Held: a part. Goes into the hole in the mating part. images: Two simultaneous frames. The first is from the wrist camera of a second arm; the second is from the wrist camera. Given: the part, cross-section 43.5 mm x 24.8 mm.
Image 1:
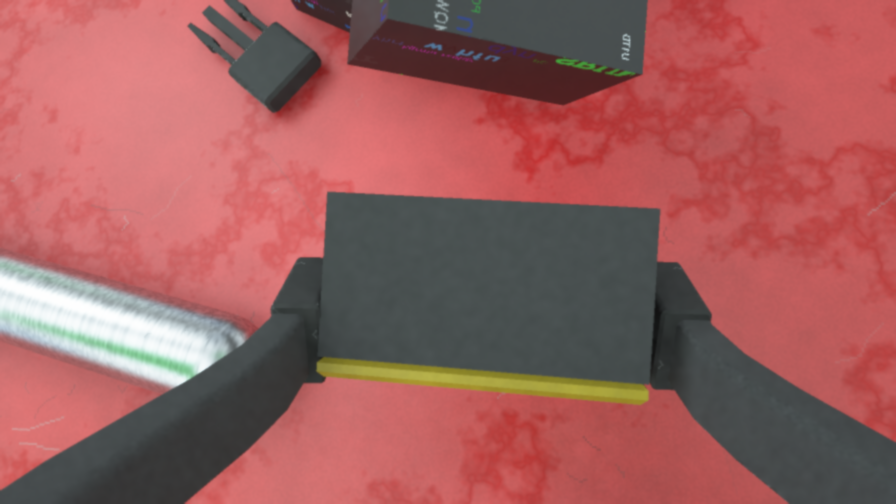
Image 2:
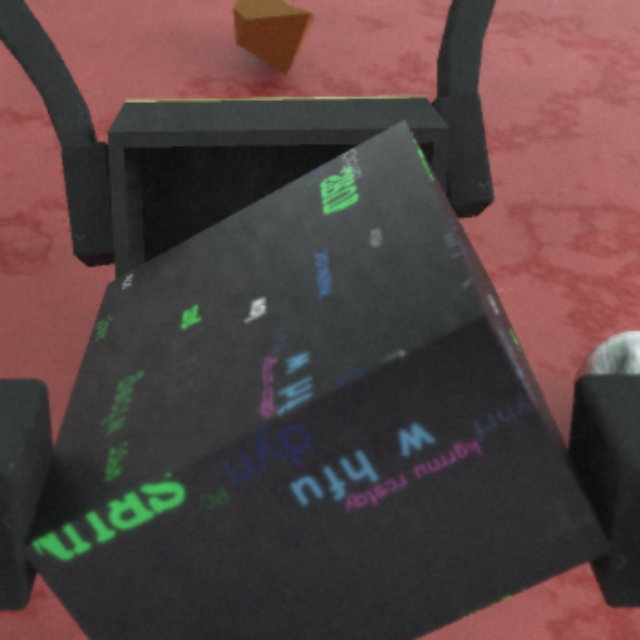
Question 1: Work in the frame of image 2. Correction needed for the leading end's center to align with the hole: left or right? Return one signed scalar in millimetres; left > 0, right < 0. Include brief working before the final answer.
Leading end at [299, 283], hole at [278, 232]
Gap along the axis ≈ 22.9 mm
Pushed straight in, it lands at [294, 235]
Its miss has a component of 15.3 px right
Scale that way ≈ 6.79 px/mm
Offset = 15.3 / 6.79 = 2.3 mm
=> 2.3
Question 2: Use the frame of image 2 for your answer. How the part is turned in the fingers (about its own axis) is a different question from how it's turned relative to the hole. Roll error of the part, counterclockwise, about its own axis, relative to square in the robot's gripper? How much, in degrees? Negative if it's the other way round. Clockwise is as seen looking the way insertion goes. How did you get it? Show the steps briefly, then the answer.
Across its leading end, its midline runs from [157, 358] to [450, 203]
Square in the fingers, that would run from [133, 284] to [467, 281]
So it's rolled about 29° counterclockwise
=> 29
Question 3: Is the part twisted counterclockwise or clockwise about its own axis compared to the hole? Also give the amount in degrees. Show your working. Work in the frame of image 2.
Across its leading end, its midline runs from [157, 358] to [450, 203]
Matched to the hole, that would run from [133, 284] to [467, 281]
So it's rolled about 29° counterclockwise
=> 29° counterclockwise
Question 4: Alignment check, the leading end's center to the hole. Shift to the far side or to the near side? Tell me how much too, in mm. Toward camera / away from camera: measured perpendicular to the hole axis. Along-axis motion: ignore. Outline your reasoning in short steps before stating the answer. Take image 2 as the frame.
Image 2: leading end at [299, 283], hole at [278, 232]
Image 1: leading end at [490, 69], hole at [495, 205]
Let g be the gap along the axis, d the offset away from image 2's camera, and s the offset to the right in image 2
s ≈ 2.2 mm
In image 2 it looks 6.8 mm out along the axis: 0.27 g + 0.96 d - 0.02 s = 6.8
In image 1 it looks 22.8 mm out along the axis: 1.0 g - 0.06 d = 22.8
Solving: g = 22.8 mm, d = 0.7 mm
=> 0.7 mm to the near side
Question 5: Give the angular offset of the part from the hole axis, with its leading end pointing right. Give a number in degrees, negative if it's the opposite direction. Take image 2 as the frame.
1
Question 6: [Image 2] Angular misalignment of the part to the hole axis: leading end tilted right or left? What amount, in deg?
1° right
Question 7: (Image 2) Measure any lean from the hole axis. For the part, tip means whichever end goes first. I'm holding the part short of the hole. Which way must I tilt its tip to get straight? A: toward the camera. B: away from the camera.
B
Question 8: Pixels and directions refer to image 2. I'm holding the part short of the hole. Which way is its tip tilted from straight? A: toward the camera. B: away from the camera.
A
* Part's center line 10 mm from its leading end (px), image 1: [494, 11]
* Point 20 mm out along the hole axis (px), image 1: [502, 86]
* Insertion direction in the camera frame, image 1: [-0.06, 1.00, 0.02]
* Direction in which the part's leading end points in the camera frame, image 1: [-0.08, 1.00, -0.04]
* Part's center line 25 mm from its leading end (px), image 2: [304, 363]
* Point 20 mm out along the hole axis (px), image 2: [281, 272]
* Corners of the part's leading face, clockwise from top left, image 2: [107, 283], [405, 119], [492, 283], [205, 430]
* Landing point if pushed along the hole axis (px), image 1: [481, 205]
